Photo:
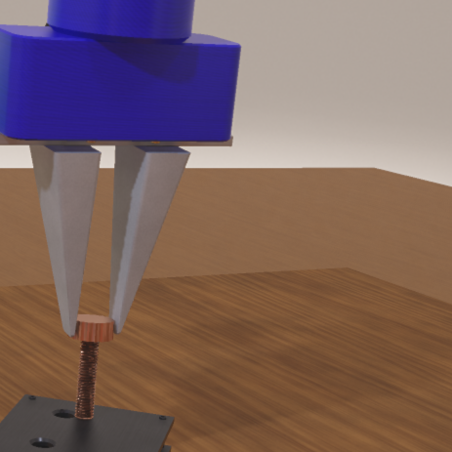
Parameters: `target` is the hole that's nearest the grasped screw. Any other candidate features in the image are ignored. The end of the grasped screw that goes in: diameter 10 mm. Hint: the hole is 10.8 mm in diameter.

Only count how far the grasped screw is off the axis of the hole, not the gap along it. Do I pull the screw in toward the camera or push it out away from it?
Push it out away from the camera, 4.5 mm.
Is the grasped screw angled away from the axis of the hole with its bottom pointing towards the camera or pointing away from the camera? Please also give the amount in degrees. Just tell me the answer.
5° towards
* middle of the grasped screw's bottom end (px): (83,417)
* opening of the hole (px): (64,413)
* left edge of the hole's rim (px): (54,412)
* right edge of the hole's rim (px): (74,414)
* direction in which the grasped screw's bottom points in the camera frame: [-0.08, 0.99, 0.13]
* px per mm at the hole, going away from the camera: 0.6
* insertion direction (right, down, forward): [-0.09, 0.97, 0.22]
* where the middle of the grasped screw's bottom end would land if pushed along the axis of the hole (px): (83,418)
